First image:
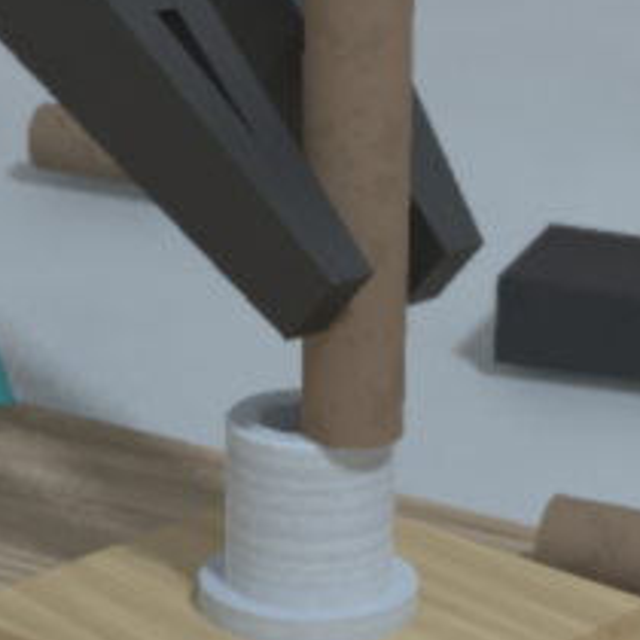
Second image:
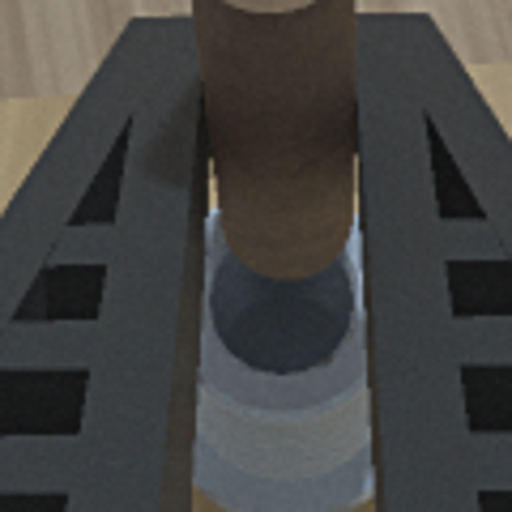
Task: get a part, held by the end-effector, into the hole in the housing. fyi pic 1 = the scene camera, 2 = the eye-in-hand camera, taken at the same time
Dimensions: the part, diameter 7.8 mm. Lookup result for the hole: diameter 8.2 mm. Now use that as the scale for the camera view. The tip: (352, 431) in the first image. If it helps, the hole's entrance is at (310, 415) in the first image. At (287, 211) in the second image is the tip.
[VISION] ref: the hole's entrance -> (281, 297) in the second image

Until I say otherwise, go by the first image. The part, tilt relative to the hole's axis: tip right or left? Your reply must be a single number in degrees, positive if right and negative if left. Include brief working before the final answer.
Tip at (352, 431)
30 mm back along its center line: (358, 37)
If it were straight, that would be at (358, 37)
The difference has a component of 0.0 px left
At about 14.03 px/mm, that's 0.0 / 14.03 = 0.0 mm
Its upper end leans asin(0.0 / 30) = 0° that way
Answer: 0

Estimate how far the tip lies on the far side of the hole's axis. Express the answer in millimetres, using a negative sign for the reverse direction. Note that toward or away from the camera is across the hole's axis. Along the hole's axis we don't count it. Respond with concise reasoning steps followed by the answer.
The first image: tip at (352, 431), hole at (310, 415)
The second image: tip at (287, 211), hole at (281, 297)
Let g be the gap along the axis, d the offset away from the first image's camera, and s the offset to the right in the first image
s ≈ 3.2 mm
In the first image it looks -1.1 mm out along the axis: 0.94 g + 0.34 d = -1.1
In the second image it looks 0.7 mm across the axis (right is positive): -0.76 d - 0.65 s = 0.7
Solving: g = 0.2 mm, d = -3.7 mm
Answer: -3.7

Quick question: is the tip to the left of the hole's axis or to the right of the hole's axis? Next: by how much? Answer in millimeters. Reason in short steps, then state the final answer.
Tip at (352, 431), hole at (310, 415)
Gap along the axis ≈ 0.2 mm
Pushed straight in, it lands at (352, 432)
Its miss has a component of 41.9 px right
Scale that way ≈ 13.2 px/mm
Offset = 41.9 / 13.2 = 3.2 mm
Answer: Right, 3.2 mm
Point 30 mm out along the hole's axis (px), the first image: (314, 26)
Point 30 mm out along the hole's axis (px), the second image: (265, 89)
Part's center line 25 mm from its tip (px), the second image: (276, 33)
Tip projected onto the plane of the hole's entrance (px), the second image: (287, 212)
